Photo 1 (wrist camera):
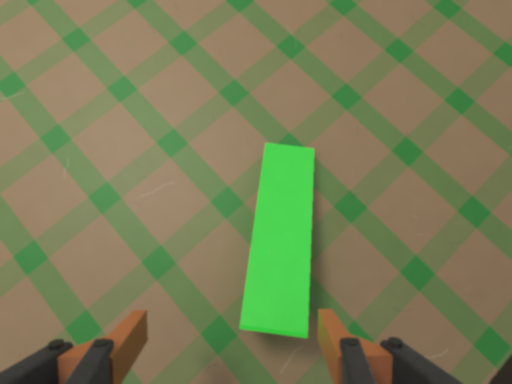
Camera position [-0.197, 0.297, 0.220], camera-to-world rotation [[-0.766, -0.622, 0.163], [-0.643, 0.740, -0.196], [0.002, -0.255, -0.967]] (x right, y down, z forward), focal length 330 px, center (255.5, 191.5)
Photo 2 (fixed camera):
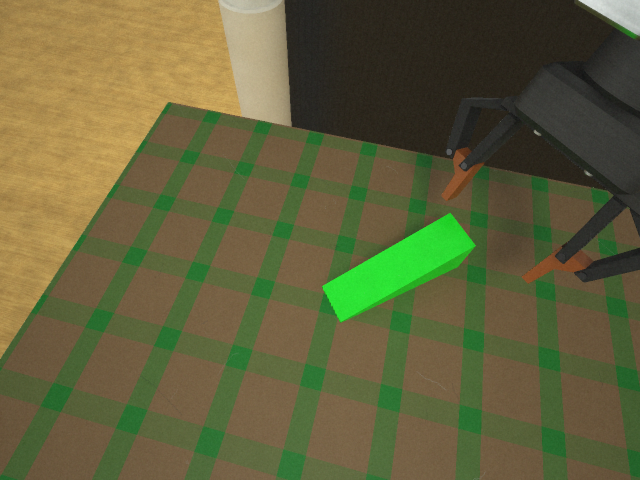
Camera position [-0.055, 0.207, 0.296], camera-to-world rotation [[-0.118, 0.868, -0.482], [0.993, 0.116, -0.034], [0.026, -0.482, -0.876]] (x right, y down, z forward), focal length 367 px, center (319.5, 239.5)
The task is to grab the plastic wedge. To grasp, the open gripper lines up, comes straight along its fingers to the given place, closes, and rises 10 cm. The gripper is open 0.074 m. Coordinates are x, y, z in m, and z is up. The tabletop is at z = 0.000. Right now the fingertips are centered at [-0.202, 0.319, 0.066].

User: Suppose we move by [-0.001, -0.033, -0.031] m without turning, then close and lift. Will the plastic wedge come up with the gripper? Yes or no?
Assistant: No
